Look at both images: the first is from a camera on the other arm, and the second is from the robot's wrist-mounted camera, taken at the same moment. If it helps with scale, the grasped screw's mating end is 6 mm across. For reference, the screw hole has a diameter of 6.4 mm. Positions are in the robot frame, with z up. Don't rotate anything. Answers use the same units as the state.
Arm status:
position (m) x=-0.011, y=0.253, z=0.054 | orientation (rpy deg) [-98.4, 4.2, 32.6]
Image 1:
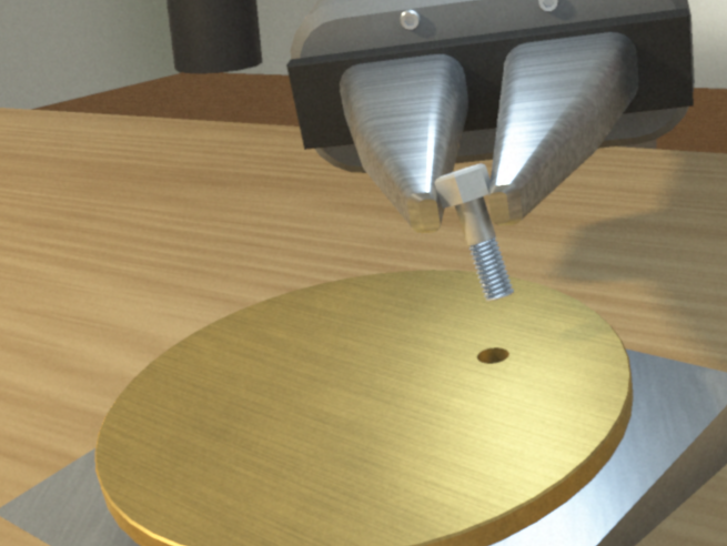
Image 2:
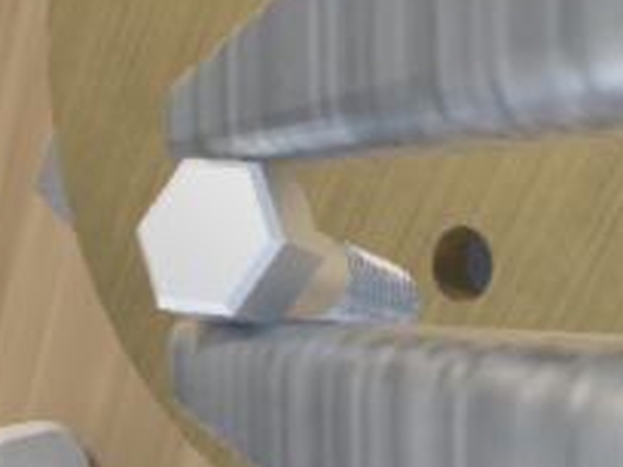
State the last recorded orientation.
[-98.4, 4.2, 32.6]
